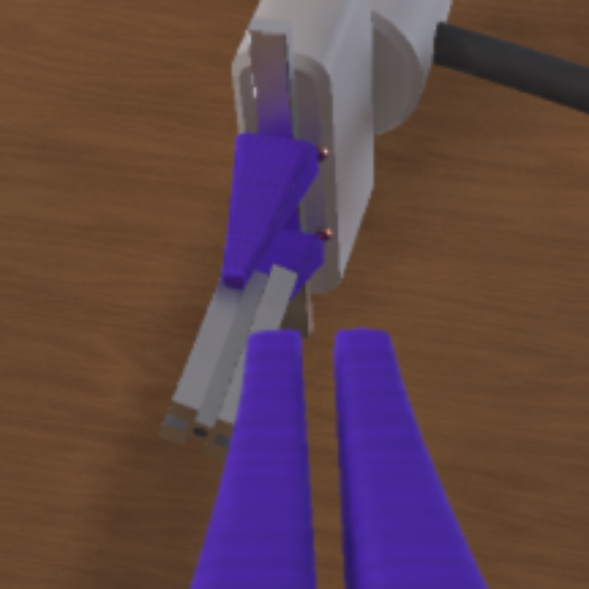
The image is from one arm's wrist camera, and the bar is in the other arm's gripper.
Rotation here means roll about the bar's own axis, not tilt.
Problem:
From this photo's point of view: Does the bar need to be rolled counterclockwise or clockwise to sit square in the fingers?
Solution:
Counterclockwise

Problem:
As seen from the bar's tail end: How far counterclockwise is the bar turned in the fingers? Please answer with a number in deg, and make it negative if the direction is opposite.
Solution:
20

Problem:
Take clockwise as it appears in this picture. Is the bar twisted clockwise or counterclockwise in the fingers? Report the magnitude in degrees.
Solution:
Clockwise, 20°

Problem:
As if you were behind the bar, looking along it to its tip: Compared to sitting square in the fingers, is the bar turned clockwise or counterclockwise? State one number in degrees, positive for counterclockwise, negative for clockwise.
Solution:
20
